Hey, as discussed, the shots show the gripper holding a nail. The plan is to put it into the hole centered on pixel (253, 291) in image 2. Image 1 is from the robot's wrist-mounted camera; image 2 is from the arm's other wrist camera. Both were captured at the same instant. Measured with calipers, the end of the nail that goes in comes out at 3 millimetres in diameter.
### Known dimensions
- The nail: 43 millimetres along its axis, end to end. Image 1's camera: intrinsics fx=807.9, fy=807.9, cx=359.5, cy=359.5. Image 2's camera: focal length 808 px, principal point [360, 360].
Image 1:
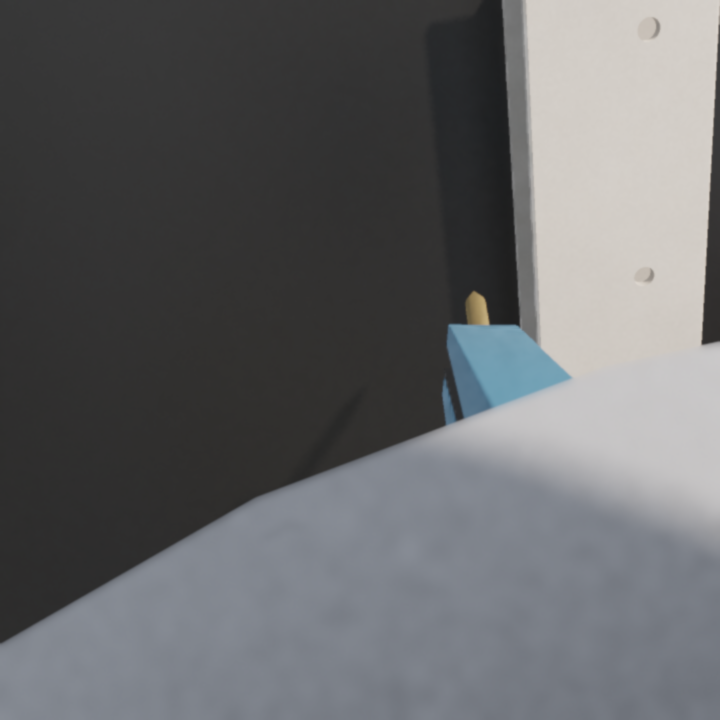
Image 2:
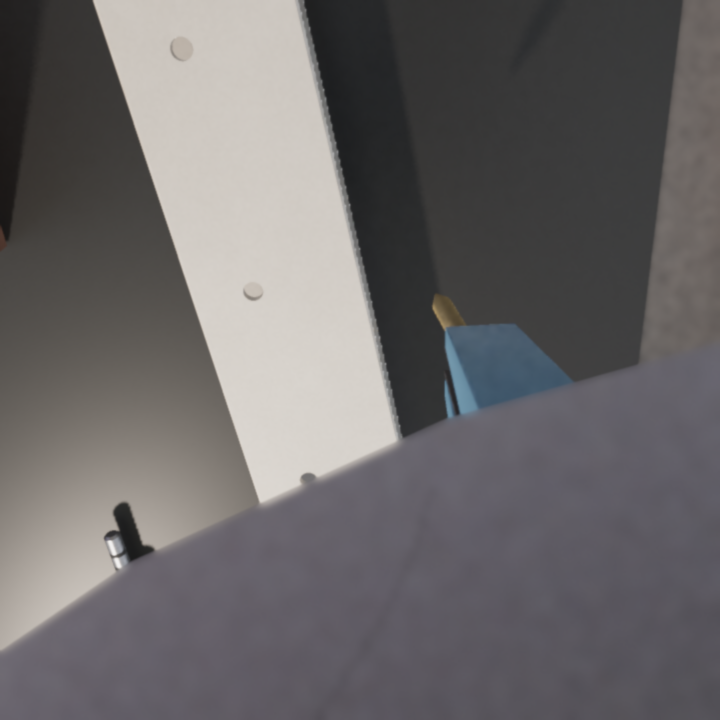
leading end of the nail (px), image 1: [473, 292]
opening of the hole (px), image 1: [644, 276]
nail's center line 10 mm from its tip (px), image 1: [477, 317]
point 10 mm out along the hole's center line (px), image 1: [666, 299]
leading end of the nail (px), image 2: [436, 294]
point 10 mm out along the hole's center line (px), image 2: [247, 315]
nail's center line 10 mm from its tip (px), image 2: [450, 319]
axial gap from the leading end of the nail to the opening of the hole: 7 mm
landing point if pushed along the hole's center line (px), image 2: [431, 278]
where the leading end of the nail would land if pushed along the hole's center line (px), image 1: [467, 276]
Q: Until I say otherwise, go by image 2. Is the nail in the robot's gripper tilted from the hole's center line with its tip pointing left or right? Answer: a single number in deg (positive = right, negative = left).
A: -6
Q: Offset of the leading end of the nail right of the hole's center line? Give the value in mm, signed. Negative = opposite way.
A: +29
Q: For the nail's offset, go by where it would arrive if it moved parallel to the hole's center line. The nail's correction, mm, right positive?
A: -29 mm
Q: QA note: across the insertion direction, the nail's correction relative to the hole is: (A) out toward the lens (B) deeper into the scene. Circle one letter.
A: B
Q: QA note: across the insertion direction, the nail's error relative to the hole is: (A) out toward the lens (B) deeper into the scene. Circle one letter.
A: A
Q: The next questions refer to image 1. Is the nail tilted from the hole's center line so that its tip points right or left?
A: right
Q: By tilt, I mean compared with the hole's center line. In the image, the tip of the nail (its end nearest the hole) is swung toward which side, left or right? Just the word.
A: right
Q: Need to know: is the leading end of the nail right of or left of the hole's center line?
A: left
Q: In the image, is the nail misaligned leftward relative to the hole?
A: Yes
